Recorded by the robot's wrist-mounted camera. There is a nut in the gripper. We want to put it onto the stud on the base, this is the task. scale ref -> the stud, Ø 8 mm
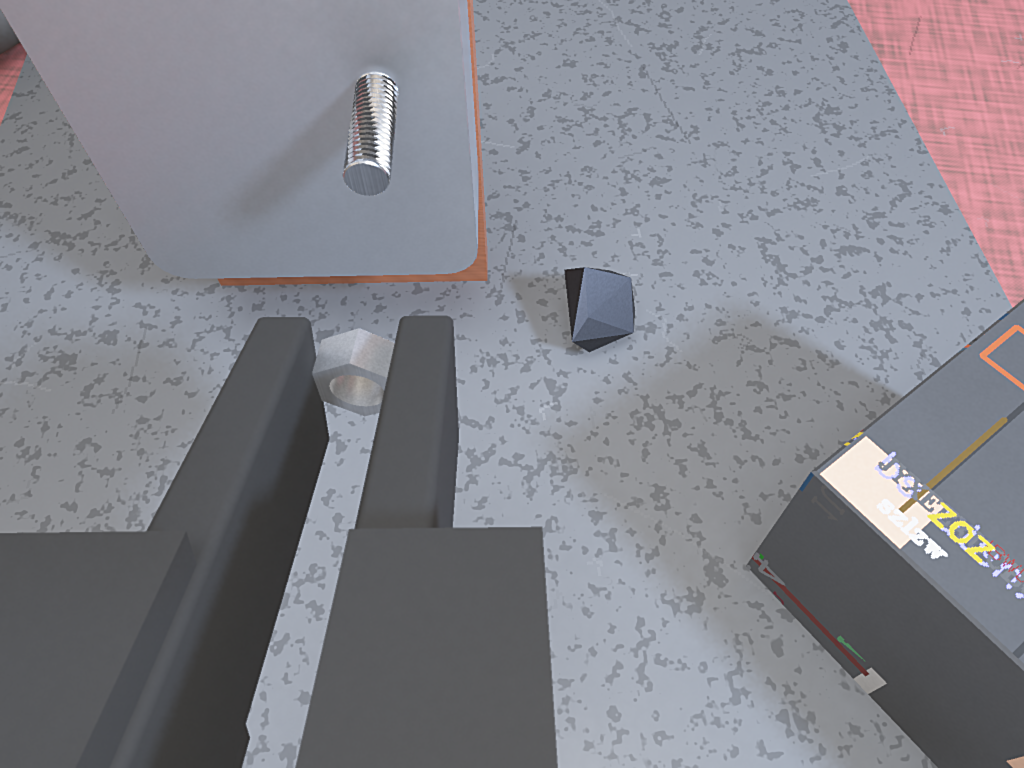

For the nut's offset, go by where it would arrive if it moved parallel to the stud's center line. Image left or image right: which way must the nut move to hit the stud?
Image left

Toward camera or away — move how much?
10.0 mm toward the camera.

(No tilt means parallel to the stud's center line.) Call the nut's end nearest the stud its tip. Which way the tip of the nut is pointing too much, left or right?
It points too much to the right.

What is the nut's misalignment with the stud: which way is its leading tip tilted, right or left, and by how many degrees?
Right, 7 degrees

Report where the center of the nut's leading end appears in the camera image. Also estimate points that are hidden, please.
[366, 355]

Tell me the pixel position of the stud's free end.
[366, 179]

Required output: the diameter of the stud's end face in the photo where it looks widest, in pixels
47 px

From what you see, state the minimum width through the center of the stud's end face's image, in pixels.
34 px

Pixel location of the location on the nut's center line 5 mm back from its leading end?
[359, 381]

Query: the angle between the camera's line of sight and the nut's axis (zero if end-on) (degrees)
56°

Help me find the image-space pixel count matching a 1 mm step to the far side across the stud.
4.4

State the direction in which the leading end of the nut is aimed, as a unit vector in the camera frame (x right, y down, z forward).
[0.10, -0.82, 0.56]

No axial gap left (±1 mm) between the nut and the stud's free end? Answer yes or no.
no

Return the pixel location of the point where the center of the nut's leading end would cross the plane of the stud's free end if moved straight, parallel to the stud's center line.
[379, 223]
